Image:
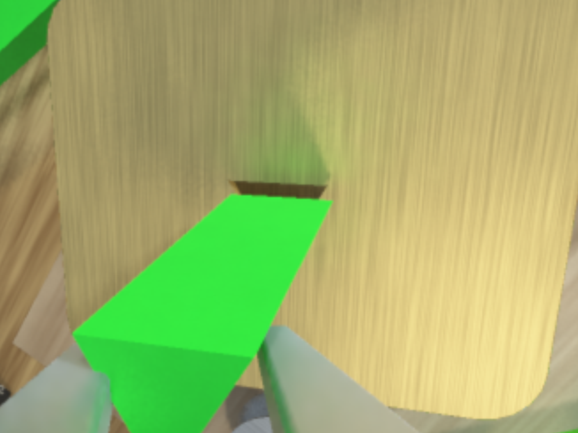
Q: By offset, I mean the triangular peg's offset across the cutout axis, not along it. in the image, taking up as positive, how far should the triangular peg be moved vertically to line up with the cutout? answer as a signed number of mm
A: +1.8 mm
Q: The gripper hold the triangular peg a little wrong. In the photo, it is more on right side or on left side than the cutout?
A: Right side
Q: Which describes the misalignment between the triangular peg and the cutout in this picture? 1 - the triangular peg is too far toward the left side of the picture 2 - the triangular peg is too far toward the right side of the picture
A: 2
